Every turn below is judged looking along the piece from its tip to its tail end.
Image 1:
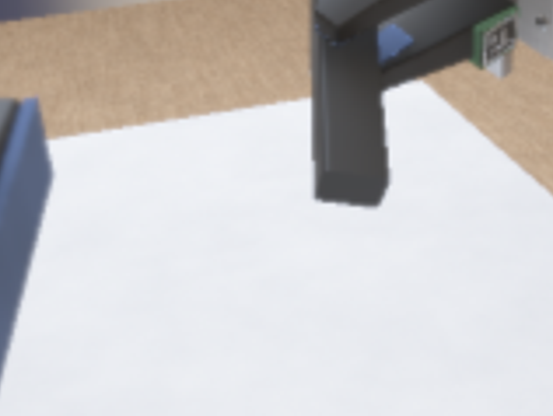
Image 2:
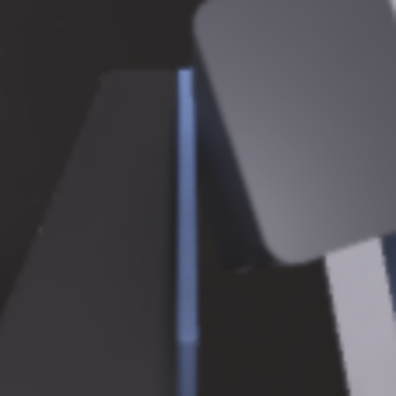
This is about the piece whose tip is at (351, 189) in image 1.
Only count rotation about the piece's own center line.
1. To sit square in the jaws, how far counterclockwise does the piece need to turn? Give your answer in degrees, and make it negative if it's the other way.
18.0
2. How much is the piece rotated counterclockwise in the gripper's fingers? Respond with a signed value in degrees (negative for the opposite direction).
-18.0
